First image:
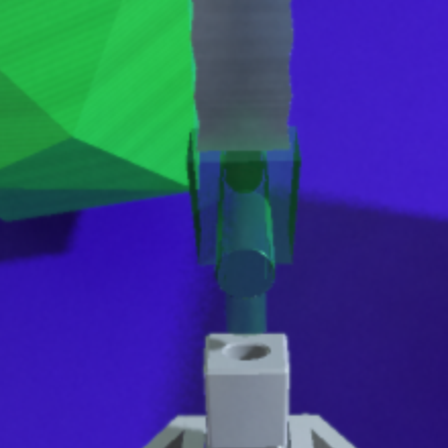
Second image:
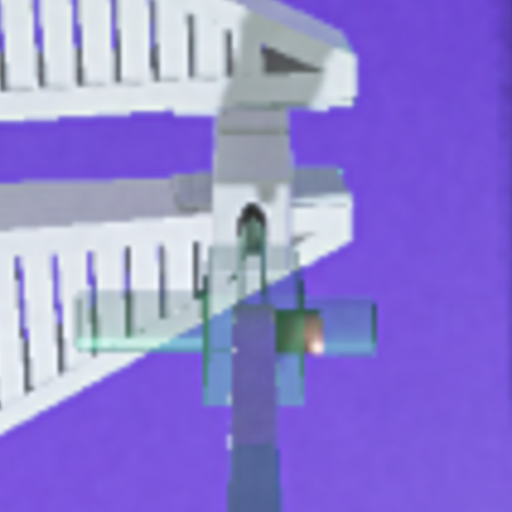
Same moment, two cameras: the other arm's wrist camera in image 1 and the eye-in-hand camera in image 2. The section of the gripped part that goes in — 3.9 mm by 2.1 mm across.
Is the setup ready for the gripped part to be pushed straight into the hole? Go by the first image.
Yes. It's lined up and straight, so push it straight in.
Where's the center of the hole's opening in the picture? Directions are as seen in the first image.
[246, 350]
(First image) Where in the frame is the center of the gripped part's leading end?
[245, 330]
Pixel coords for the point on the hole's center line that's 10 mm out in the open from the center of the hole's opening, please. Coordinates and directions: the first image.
[245, 263]
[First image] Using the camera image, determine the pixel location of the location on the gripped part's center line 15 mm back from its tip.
[244, 187]
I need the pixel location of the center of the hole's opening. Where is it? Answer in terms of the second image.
[252, 228]
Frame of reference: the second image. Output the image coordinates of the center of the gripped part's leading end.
[253, 241]
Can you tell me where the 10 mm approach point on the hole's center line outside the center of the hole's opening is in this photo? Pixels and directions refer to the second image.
[253, 281]
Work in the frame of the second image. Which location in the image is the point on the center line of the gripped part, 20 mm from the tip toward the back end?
[253, 358]
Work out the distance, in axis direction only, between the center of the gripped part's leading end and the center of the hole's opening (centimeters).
0.25
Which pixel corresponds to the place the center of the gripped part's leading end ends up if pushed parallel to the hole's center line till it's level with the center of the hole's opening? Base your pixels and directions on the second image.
[252, 228]
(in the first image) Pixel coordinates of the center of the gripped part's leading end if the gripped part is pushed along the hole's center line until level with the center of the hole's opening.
[246, 350]
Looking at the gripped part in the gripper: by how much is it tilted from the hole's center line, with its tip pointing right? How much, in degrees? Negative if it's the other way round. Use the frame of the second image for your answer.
0
